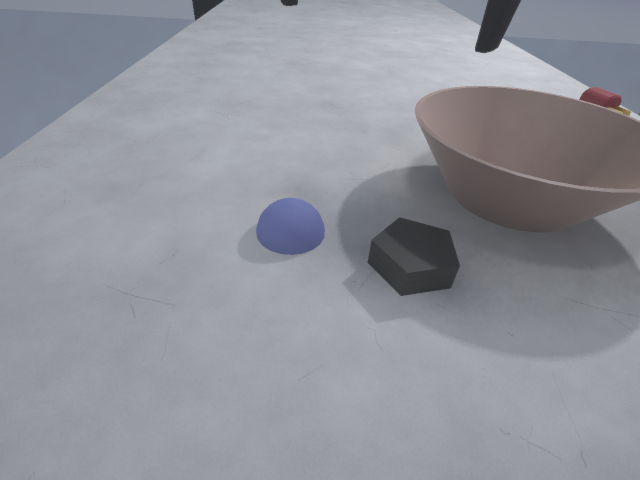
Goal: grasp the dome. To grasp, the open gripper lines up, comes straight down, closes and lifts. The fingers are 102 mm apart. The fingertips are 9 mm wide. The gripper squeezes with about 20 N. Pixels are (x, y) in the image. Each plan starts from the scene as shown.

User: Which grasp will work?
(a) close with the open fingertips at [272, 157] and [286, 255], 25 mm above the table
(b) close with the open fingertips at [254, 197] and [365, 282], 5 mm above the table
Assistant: (b)
